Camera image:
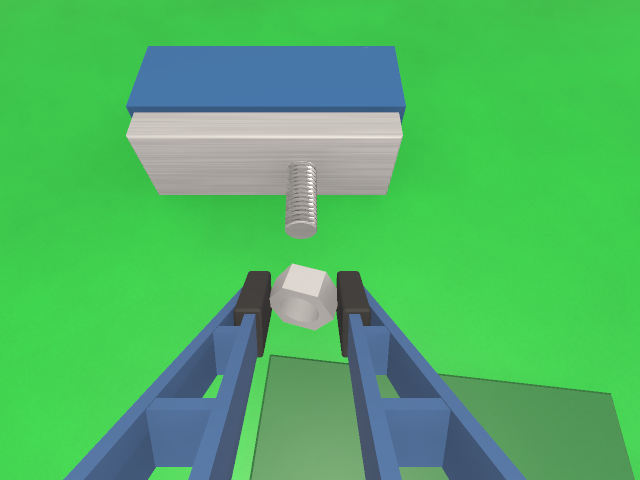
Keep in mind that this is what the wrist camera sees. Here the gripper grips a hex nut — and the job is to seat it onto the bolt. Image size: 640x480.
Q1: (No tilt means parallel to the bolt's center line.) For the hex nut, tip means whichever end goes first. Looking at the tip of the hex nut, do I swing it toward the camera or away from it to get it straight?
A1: Toward
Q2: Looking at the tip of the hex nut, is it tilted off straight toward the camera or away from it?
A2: Away
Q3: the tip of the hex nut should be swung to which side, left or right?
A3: left
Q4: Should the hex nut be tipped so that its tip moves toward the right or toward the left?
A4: Its tip should move toward the left.
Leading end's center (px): [308, 285]
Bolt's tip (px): [301, 231]
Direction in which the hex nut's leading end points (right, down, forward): [0.28, -0.69, 0.67]
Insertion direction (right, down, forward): [0.00, -0.86, 0.52]
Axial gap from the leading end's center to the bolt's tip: 17 mm
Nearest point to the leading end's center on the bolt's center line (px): [300, 284]
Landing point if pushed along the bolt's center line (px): [308, 231]
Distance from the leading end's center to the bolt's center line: 2 mm
